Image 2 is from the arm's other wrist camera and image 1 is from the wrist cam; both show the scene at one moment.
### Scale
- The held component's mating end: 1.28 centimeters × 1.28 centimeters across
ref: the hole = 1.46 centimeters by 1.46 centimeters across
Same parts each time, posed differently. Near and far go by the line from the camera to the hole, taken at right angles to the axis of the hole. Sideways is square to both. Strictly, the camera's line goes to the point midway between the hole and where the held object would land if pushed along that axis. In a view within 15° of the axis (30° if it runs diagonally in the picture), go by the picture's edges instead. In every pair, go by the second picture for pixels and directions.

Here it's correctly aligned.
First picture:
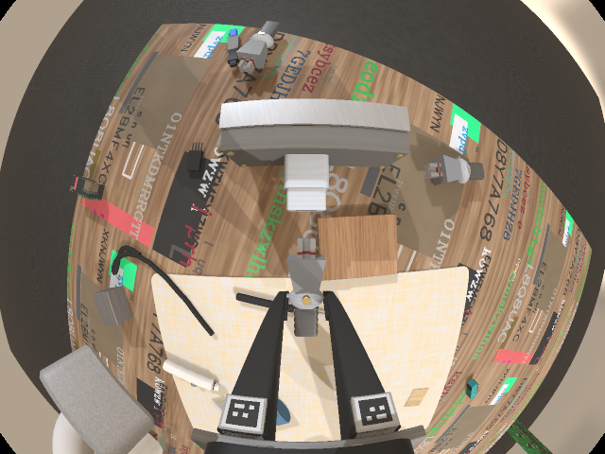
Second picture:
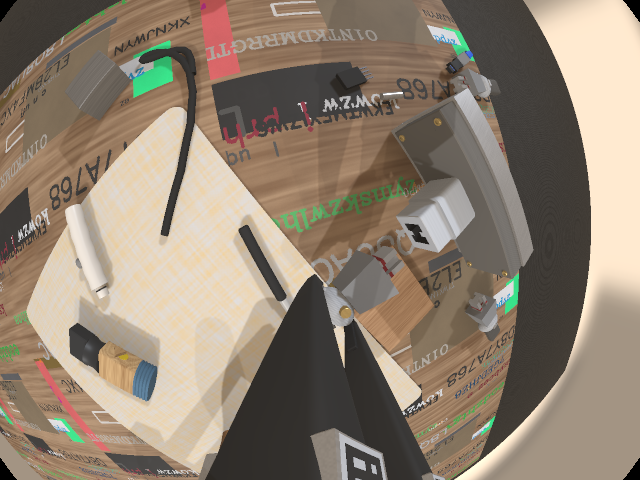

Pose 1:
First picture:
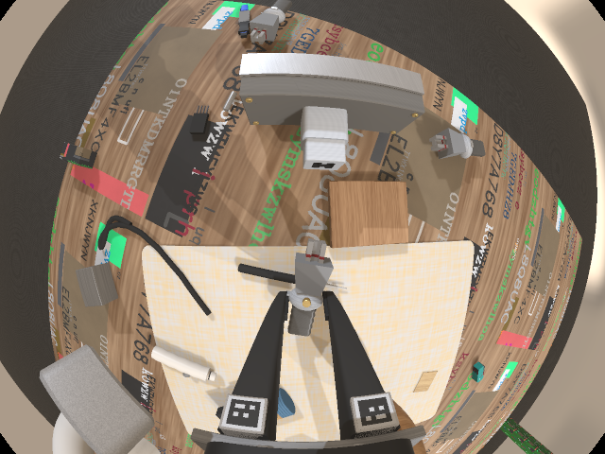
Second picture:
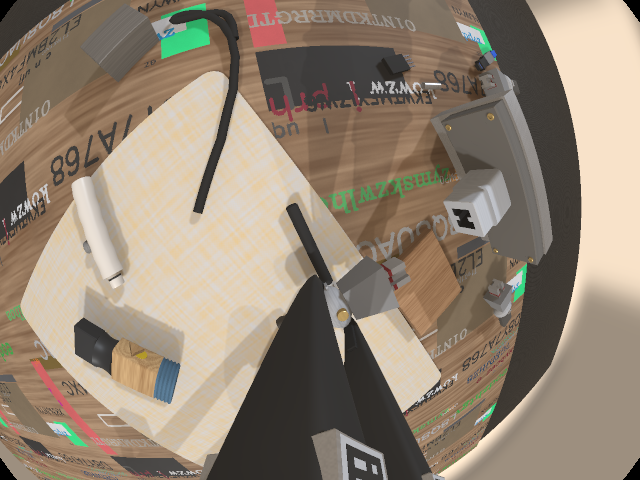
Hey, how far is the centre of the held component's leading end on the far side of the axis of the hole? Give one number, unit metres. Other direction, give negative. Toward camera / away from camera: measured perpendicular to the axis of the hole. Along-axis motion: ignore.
0.0030

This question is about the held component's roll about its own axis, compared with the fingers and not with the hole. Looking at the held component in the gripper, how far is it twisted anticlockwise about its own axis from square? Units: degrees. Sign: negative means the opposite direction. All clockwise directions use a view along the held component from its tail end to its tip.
1

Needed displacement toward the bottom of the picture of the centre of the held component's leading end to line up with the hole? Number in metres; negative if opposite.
0.0056

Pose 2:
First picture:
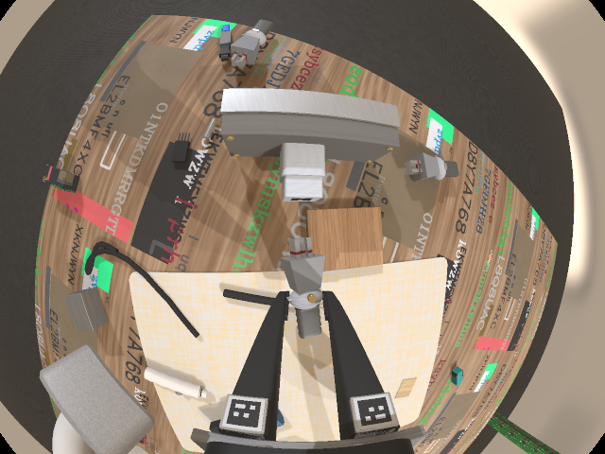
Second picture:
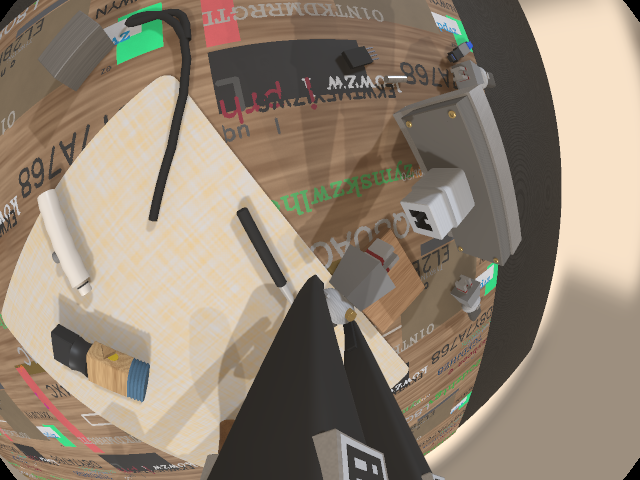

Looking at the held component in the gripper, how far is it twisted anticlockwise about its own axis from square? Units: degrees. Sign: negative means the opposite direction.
-22

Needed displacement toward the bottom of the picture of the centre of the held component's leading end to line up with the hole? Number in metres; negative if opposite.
0.0016

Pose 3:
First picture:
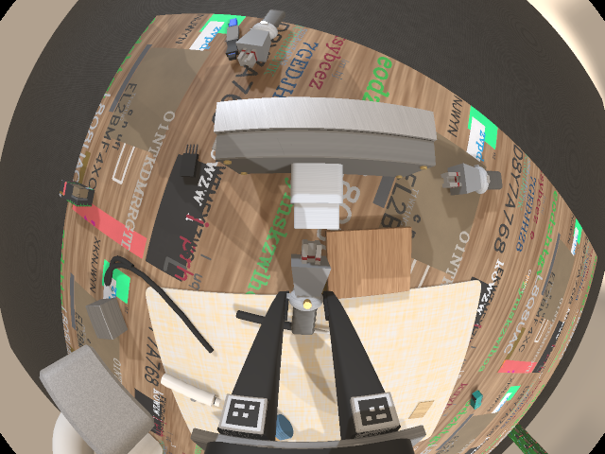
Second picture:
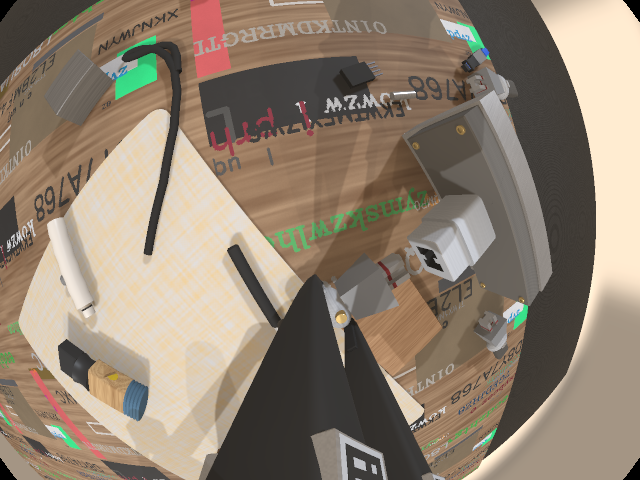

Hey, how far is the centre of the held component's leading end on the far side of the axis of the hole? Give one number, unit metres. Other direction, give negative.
0.0101

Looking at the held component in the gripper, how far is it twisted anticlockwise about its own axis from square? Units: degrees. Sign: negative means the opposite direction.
-3

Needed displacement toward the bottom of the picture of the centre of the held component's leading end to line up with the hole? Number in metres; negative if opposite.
0.0085

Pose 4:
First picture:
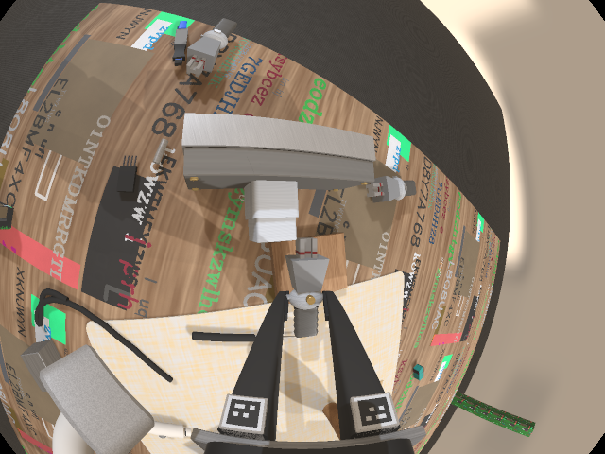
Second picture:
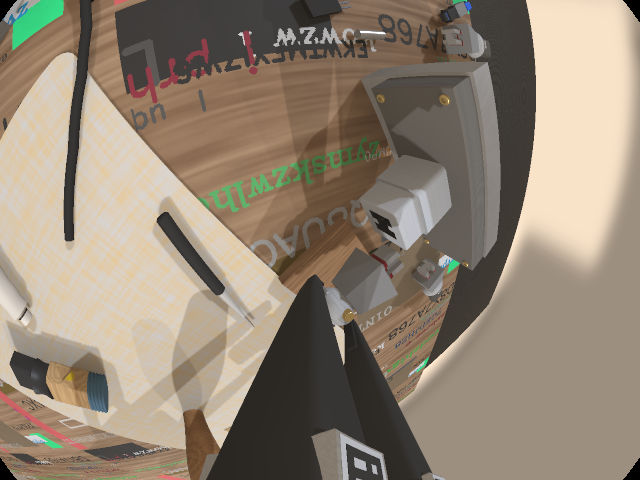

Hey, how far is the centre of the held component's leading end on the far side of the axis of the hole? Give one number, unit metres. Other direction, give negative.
0.0212

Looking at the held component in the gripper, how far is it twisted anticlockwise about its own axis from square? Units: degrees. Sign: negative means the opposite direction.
-15

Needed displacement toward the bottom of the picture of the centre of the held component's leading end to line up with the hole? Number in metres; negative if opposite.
-0.0162

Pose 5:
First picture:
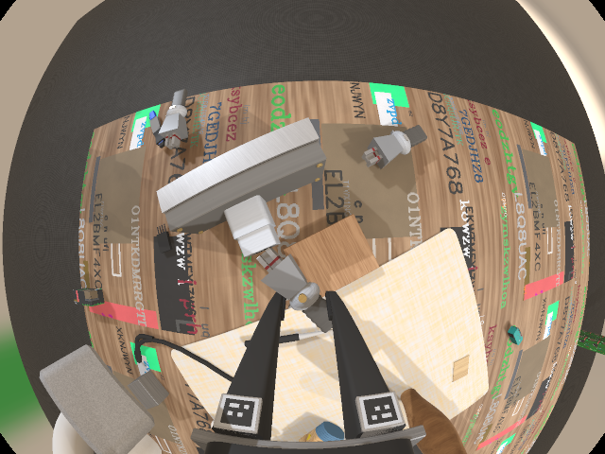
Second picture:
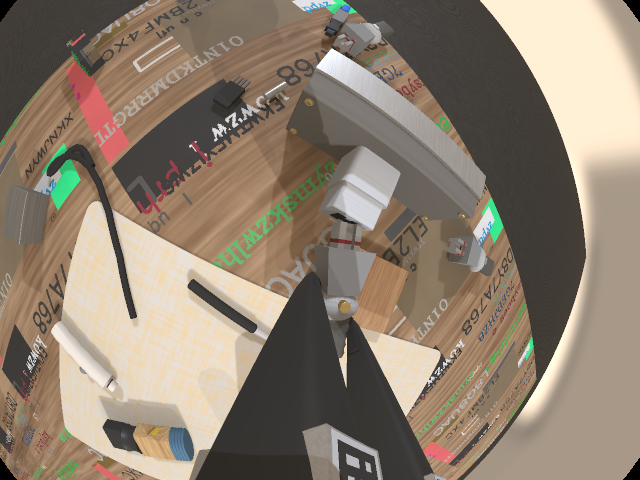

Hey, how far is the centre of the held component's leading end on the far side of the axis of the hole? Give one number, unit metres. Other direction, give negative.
-0.0047

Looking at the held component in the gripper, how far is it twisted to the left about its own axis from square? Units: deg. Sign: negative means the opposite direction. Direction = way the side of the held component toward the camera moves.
1

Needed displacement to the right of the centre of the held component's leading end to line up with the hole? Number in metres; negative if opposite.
-0.0024
